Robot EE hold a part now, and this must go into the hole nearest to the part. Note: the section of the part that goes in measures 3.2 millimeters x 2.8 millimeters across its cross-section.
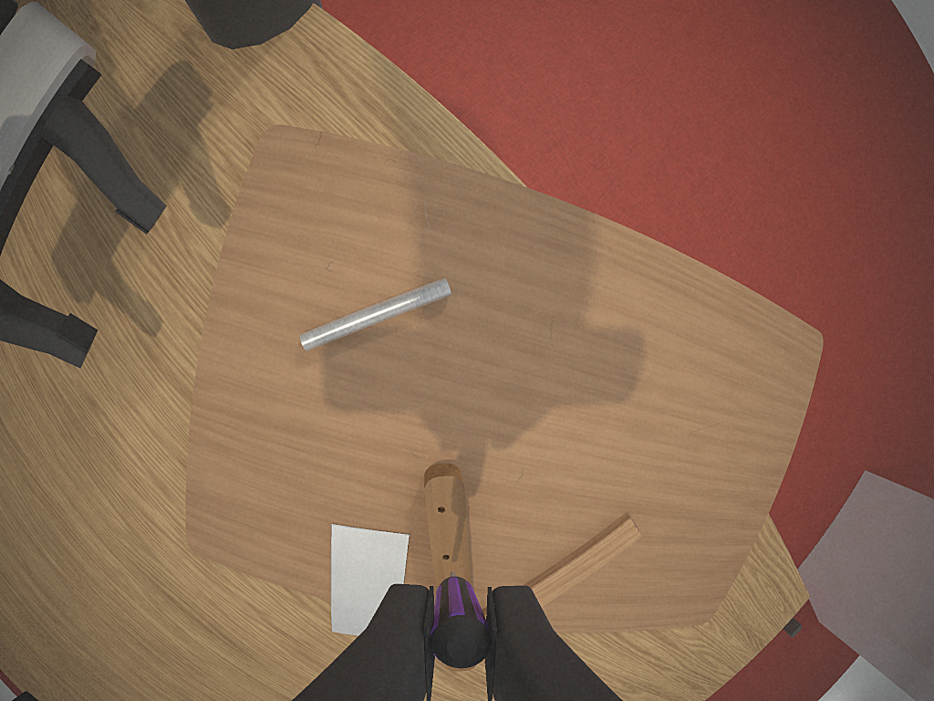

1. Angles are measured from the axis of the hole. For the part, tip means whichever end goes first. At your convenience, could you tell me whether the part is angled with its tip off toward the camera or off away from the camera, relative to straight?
Away
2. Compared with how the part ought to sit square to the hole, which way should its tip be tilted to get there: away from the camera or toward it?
Toward it
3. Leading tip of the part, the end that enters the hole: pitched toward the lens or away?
Away
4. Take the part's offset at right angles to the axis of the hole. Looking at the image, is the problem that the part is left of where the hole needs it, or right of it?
It's right of it.
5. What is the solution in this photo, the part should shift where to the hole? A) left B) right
A
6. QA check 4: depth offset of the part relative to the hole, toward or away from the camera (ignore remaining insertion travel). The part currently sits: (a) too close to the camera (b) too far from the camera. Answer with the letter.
b
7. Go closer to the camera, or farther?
Closer.
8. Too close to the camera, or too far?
Too far.
